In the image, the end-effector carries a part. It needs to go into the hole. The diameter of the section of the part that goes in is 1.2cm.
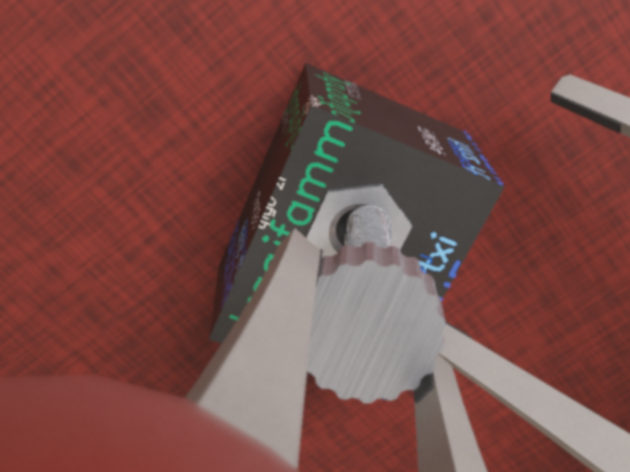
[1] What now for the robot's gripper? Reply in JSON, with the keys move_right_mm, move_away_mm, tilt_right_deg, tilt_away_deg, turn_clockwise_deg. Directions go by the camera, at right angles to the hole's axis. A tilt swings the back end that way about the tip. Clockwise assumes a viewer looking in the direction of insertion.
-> {"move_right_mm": -3.0, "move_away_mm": 1.8, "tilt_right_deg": 4, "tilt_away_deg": 8, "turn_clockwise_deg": 0}
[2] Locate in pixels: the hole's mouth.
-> (359, 232)
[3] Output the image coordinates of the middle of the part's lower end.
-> (368, 225)
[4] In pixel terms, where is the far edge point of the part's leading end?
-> (373, 245)
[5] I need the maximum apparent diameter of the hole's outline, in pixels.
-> 46 px
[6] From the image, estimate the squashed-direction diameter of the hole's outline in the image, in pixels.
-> 42 px
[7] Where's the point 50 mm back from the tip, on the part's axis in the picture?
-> (368, 287)
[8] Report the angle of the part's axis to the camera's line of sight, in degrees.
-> 15.4°
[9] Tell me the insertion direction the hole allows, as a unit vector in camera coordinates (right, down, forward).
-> [-0.06, -0.45, 0.89]
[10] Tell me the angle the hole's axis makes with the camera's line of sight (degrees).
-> 23.7°
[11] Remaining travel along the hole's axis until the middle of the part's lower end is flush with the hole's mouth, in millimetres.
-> 1.0 mm
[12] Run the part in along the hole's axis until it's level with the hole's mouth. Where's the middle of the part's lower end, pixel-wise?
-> (368, 224)
